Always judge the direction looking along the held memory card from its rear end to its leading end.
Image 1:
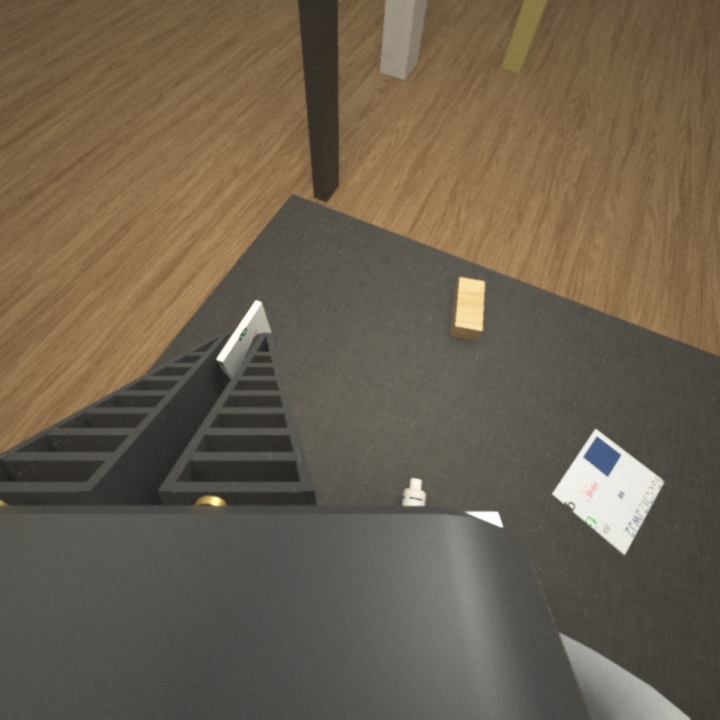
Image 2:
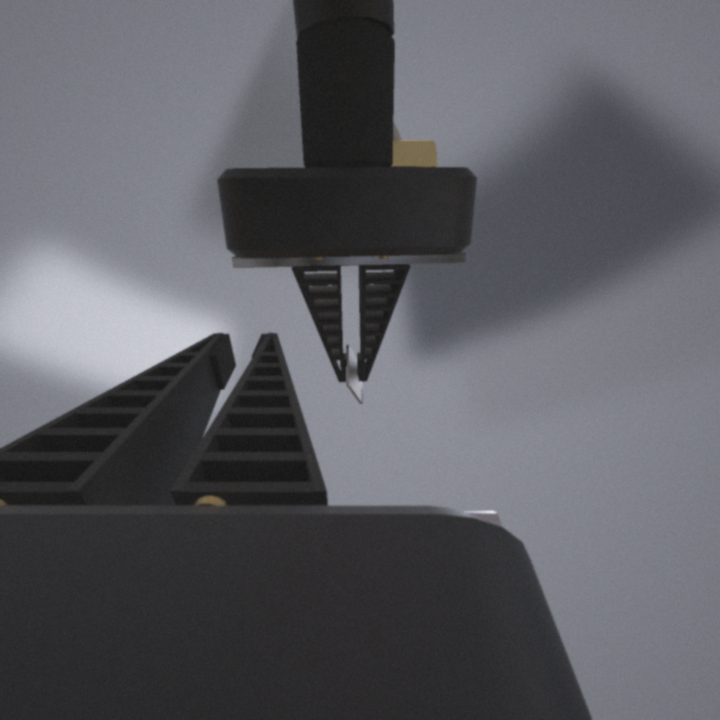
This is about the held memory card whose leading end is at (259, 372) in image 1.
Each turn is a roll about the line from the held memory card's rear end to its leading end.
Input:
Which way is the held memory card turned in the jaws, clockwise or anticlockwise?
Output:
clockwise

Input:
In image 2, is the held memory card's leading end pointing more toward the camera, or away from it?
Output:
toward
